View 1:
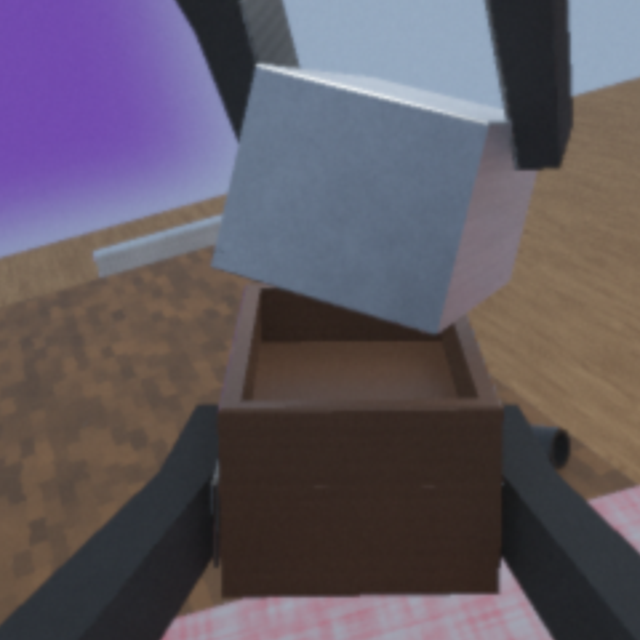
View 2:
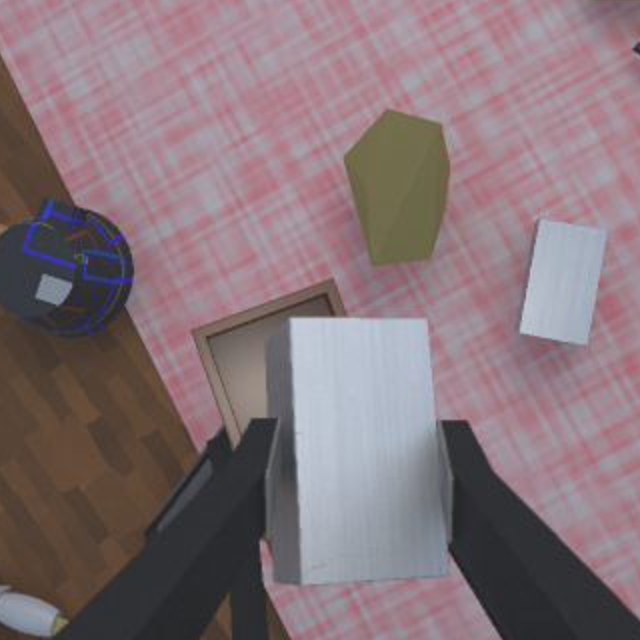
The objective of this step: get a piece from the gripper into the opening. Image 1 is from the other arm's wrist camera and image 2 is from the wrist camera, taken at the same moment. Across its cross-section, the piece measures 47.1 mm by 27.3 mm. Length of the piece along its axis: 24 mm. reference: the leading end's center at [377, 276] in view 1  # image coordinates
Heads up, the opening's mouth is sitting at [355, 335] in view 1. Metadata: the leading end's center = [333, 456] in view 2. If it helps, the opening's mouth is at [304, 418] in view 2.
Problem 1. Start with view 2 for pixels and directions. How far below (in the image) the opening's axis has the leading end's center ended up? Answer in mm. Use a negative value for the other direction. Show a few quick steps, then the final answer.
Leading end at [333, 456], opening at [304, 418]
Gap along the axis ≈ 10.9 mm
Pushed straight in, it lands at [330, 452]
Its miss has a component of 34.5 px toward the bottom of the picture
Scale that way ≈ 4.71 px/mm
Offset = 34.5 / 4.71 = 7.3 mm
Answer: 7.3

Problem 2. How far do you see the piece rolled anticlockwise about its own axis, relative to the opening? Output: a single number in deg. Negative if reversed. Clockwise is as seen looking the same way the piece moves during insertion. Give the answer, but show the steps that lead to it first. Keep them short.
Across its leading end, its midline runs from [327, 342] to [340, 577]
Matched to the opening, that would run from [292, 348] to [377, 568]
So it's rolled about 19° clockwise
Answer: -19

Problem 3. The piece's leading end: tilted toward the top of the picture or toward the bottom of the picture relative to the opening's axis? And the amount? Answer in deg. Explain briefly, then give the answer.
Leading end at [333, 456]
20 mm back along its center line: [362, 446]
If it were straight, that would be at [341, 462]
The difference has a component of 16.4 px toward the top of the picture
At about 5.54 px/mm, that's 16.4 / 5.54 = 3.0 mm
Its rear end leans asin(3.0 / 20) = 9° that way, so its leading end points toward the bottom of the picture
Answer: Down, 9°

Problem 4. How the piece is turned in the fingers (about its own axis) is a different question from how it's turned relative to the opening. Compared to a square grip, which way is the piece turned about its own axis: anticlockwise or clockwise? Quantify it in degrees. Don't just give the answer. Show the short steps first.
Across its leading end, its midline runs from [327, 342] to [340, 577]
Square in the fingers, that would run from [335, 342] to [332, 577]
So it's rolled about 4° anticlockwise
Answer: Anticlockwise, 4°

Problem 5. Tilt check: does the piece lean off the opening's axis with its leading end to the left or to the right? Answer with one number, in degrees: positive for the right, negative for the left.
-11

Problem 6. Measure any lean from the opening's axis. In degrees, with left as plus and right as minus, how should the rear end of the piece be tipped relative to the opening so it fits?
+11°
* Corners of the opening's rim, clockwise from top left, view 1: [260, 288], [442, 286], [479, 398], [240, 401]
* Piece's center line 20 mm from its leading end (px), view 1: [413, 126]
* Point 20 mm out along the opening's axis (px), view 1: [355, 193]
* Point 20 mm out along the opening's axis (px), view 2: [309, 420]
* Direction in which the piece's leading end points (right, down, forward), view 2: [-0.26, 0.30, 0.92]
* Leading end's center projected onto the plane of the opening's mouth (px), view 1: [376, 357]

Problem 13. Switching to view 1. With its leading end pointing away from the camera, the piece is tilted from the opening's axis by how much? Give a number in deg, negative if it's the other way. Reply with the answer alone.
-5

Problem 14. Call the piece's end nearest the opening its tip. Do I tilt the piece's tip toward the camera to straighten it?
No.
